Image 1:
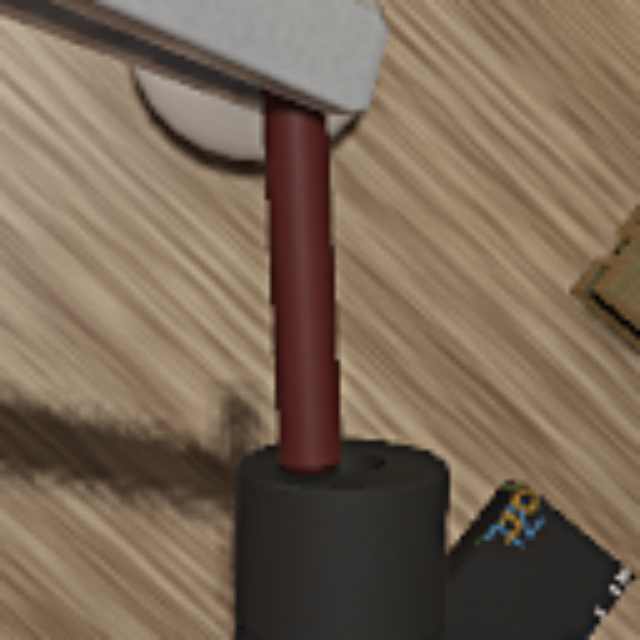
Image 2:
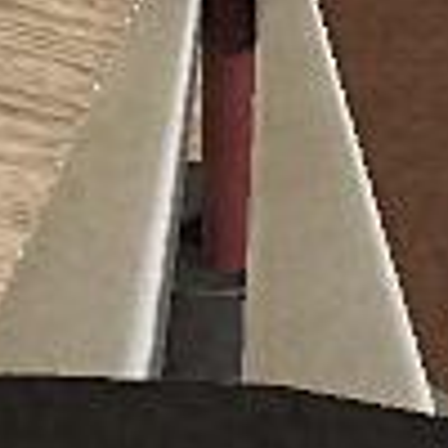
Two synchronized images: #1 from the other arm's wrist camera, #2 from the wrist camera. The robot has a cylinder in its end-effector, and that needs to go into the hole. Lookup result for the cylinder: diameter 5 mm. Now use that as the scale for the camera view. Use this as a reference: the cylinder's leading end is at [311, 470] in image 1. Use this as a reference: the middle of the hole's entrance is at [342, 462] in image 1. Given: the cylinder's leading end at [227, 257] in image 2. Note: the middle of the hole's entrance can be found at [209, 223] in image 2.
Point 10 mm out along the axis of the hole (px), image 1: [344, 338]
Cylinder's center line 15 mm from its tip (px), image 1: [302, 277]
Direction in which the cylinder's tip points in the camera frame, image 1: [0.05, 0.99, 0.13]
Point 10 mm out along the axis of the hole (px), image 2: [220, 148]
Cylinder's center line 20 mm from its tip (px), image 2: [229, 100]
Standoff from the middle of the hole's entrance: 0 mm
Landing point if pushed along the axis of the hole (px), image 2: [226, 259]
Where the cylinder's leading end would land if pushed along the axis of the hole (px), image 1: [311, 474]
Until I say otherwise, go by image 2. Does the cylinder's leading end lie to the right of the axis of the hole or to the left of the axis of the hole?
Right
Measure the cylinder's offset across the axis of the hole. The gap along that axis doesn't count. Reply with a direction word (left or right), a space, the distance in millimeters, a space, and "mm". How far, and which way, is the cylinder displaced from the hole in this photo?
right 2 mm
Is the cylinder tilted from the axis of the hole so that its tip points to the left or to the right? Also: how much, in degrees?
6 degrees right
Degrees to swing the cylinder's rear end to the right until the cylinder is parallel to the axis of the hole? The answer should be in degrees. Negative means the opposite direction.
6
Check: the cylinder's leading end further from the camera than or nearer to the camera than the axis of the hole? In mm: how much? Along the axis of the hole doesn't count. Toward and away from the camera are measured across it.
4 mm nearer
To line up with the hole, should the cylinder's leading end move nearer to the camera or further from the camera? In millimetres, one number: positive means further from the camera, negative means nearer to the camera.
4
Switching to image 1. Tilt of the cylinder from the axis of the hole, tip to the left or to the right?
Right
